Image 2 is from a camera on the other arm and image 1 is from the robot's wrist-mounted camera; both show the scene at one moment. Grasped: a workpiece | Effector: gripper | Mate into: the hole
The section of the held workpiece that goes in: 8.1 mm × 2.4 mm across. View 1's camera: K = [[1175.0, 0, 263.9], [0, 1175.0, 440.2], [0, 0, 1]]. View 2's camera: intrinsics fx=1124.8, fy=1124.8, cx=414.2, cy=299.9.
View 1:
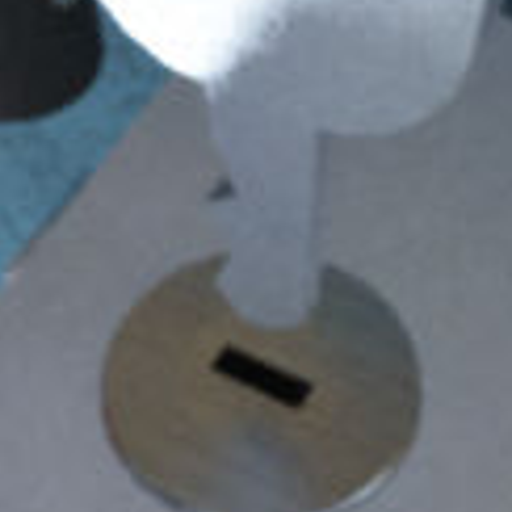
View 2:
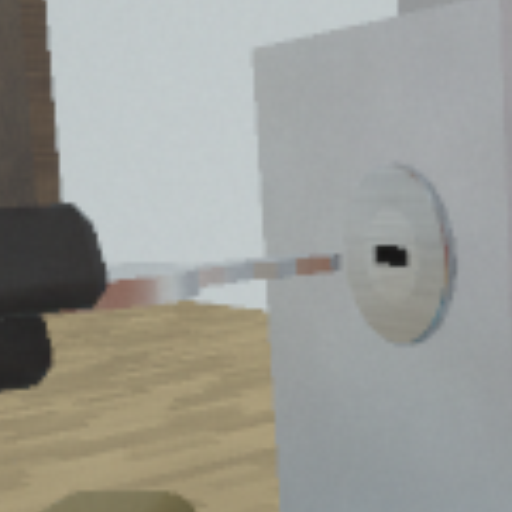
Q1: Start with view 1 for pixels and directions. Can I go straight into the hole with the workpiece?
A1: Yes. It's lined up and straight, so slide it straight in.
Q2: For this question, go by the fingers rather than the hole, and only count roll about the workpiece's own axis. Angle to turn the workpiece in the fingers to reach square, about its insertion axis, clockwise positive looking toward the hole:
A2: -28.4°
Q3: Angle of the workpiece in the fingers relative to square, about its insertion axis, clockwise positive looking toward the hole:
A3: +28.4°
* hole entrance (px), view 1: [261, 377]
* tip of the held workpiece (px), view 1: [261, 312]
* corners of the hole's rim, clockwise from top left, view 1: [225, 343], [315, 385], [298, 412], [208, 369]
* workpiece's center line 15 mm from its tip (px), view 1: [264, 182]
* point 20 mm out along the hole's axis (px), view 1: [264, 227]
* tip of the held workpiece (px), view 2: [336, 261]
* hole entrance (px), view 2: [391, 255]
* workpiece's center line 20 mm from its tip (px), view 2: [210, 274]
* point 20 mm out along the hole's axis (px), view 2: [273, 268]
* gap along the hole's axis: 9.7 mm
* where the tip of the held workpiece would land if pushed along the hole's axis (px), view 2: [391, 255]
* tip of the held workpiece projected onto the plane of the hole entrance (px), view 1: [260, 377]
